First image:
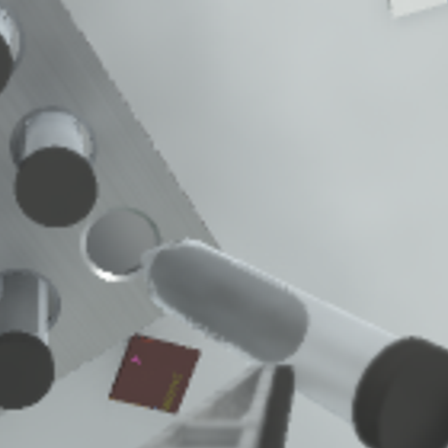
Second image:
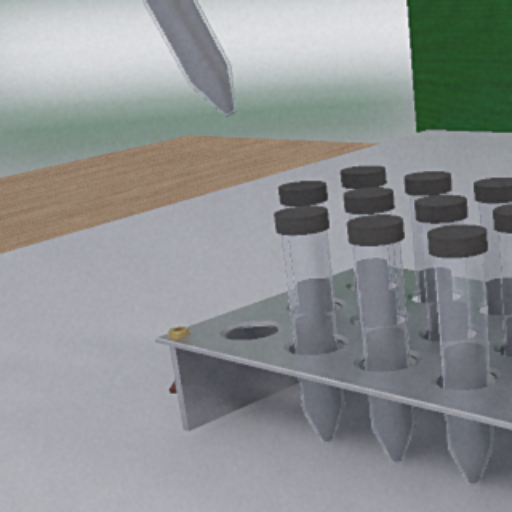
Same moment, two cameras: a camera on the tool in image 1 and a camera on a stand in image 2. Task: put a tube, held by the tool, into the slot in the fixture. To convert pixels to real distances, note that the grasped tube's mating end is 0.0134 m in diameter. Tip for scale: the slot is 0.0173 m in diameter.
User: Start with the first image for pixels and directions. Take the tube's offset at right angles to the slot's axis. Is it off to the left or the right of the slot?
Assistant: right
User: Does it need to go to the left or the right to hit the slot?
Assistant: left
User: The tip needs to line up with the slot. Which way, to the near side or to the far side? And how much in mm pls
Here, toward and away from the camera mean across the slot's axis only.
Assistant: 19.0 mm to the far side
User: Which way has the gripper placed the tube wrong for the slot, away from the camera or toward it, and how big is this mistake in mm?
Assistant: Toward the camera, 19.0 mm.
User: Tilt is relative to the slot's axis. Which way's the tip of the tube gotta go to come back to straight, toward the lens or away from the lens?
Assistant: Away
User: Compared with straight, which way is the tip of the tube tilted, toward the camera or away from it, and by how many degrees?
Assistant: Toward the camera, 4.1°
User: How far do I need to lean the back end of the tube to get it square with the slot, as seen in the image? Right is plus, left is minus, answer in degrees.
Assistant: -21.1°
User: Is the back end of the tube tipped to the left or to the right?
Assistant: right
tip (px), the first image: (150, 258)
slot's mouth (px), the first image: (121, 244)
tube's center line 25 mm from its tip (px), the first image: (221, 297)
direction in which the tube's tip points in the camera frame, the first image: [-0.64, -0.25, 0.72]
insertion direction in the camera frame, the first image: [-0.32, -0.31, 0.90]
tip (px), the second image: (231, 114)
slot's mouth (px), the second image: (251, 330)
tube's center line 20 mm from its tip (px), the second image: (196, 49)
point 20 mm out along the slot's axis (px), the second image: (243, 270)
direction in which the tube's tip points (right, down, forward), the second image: [0.37, 0.80, 0.48]
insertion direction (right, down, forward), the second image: [0.05, 0.93, 0.36]
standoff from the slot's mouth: 71.4 mm
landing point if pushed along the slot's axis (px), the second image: (262, 347)
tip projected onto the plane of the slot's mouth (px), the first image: (121, 169)
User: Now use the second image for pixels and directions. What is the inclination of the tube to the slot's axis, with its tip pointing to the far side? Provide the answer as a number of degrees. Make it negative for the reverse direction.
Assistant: 4.7
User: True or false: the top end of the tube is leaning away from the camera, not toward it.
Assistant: False
